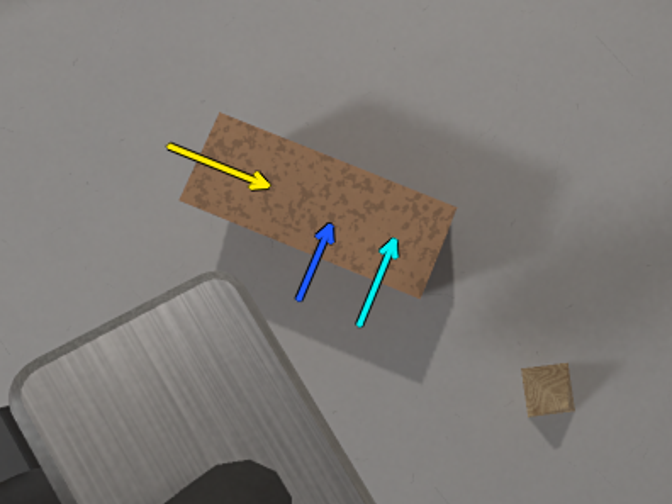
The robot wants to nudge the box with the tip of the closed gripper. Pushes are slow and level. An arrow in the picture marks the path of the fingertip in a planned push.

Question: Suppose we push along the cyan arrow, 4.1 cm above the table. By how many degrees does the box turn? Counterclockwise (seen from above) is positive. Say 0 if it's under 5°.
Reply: 34
